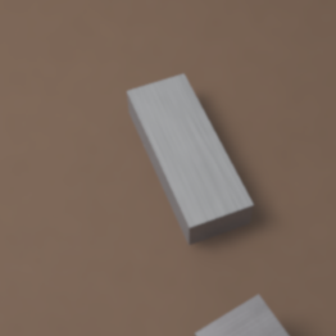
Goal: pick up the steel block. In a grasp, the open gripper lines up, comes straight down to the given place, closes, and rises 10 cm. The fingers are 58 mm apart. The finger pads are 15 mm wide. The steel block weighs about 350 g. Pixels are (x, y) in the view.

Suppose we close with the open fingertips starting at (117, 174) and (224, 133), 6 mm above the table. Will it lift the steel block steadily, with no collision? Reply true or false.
true
